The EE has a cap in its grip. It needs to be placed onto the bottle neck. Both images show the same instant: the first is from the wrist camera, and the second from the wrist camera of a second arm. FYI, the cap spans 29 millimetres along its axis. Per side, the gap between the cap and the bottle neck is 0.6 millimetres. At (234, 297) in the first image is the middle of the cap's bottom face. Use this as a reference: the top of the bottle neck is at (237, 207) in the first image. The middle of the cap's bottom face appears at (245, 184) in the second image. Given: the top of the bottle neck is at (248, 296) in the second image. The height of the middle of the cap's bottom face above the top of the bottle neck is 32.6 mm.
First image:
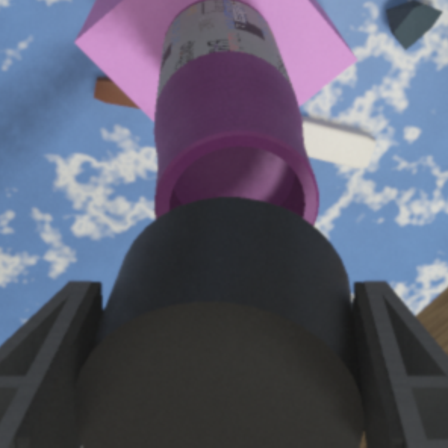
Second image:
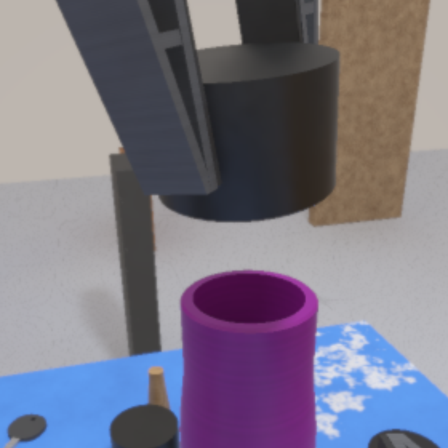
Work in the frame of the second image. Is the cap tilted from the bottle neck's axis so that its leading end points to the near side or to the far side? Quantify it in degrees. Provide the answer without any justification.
7° to the far side

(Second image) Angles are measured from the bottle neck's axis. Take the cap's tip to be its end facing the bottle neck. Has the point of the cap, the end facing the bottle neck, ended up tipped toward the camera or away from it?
Away from it

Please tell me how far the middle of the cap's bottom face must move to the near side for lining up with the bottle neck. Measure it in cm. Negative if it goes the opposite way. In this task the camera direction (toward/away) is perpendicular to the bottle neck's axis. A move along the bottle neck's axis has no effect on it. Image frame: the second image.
-0.25

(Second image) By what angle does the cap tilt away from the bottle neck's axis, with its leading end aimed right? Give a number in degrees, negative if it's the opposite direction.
+3
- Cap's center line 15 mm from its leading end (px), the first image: (226, 354)
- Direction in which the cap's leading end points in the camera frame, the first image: [0.04, -0.36, 0.93]
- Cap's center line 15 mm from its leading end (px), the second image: (242, 124)
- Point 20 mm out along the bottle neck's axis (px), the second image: (249, 228)
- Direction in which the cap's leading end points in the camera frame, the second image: [0.09, 0.84, 0.53]
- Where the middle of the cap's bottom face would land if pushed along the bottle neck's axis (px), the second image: (244, 300)
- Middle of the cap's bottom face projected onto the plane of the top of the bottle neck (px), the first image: (226, 209)

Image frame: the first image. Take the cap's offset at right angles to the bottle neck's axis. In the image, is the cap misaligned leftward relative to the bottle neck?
Yes
